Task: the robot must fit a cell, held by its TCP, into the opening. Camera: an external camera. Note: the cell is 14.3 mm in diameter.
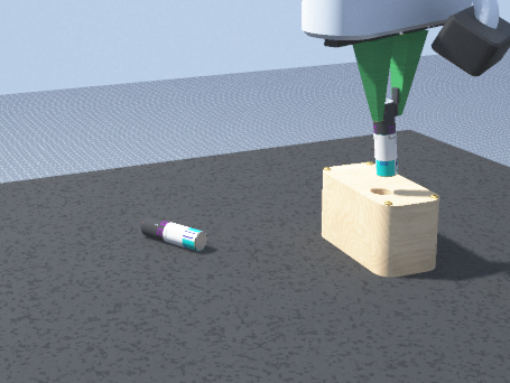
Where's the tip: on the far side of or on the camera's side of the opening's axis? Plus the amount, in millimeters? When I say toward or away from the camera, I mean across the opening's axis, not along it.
Hard to tell from this view: somewhere between 3 mm to the camera's side and 7 mm to the far side. A closer look or another angle would help.

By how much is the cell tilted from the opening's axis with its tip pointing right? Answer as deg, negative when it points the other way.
5

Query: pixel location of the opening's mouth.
[382, 191]

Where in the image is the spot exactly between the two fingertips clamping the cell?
[387, 118]

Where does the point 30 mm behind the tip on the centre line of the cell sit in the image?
[384, 130]

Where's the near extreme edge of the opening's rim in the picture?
[381, 194]

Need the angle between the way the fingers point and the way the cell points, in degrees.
5 degrees

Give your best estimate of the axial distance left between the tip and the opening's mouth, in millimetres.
13 mm

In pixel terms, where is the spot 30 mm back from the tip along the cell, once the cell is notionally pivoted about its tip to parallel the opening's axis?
[388, 130]

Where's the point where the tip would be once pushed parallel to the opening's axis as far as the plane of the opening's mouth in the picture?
[386, 192]

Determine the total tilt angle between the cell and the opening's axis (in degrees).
5 degrees
